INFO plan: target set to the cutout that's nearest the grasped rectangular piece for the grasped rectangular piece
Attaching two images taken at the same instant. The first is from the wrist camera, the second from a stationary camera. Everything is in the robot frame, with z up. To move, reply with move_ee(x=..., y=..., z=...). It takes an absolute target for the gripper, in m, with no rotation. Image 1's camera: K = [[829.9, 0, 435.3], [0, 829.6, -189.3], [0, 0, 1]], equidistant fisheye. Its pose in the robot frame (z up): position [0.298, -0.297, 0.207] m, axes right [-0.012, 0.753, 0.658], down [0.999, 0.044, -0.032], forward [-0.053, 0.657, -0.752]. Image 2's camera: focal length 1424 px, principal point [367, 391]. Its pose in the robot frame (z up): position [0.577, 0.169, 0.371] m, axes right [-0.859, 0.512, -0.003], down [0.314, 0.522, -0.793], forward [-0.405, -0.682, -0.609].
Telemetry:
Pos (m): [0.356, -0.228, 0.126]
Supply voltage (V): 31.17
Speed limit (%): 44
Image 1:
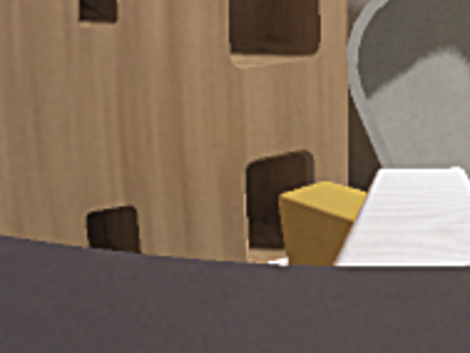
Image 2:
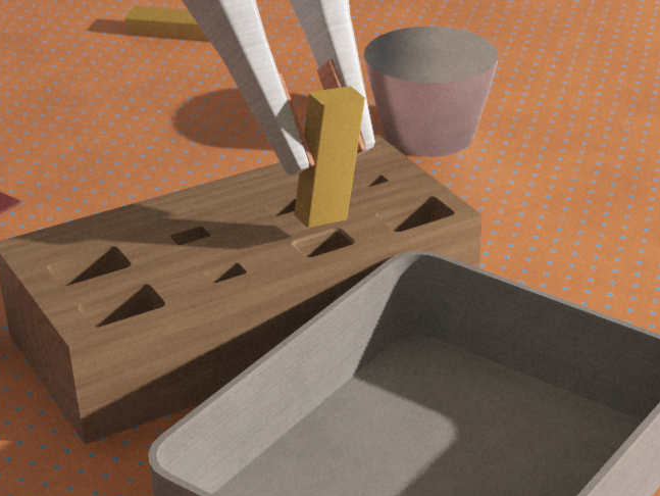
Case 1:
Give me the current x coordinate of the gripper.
0.356

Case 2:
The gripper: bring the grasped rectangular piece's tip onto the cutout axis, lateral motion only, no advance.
move_ee(x=0.356, y=-0.227, z=0.126)

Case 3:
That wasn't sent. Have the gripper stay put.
move_ee(x=0.356, y=-0.228, z=0.126)
